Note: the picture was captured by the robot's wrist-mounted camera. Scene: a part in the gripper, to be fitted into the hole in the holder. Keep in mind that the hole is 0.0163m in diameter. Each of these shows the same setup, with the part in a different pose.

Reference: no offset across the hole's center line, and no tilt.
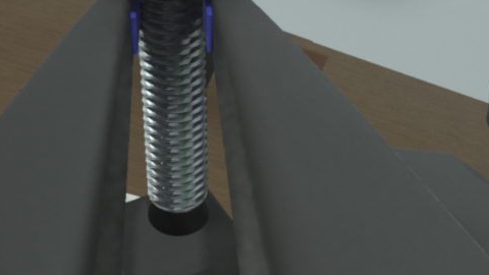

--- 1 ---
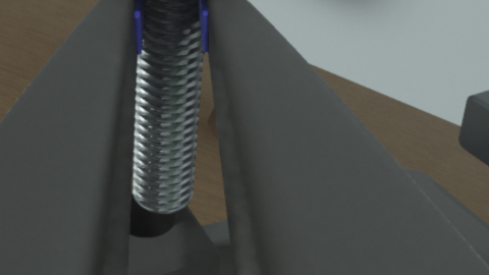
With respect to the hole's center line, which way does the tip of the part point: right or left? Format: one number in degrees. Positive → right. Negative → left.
-1

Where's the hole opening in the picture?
(146, 214)

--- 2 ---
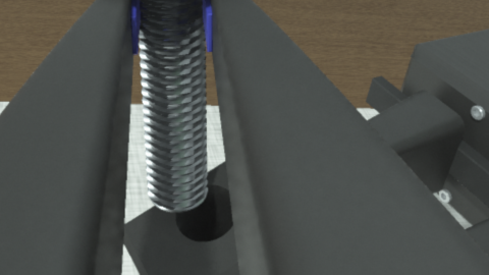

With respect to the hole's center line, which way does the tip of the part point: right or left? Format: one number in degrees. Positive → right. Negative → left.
-17

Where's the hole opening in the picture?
(206, 212)

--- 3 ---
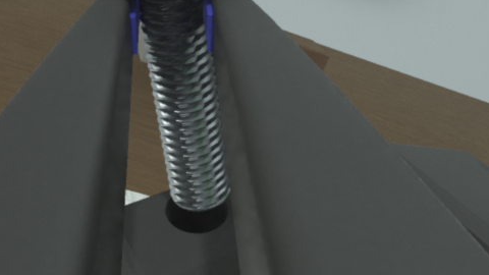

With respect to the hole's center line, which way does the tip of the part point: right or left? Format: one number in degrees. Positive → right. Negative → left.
6

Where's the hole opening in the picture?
(196, 209)
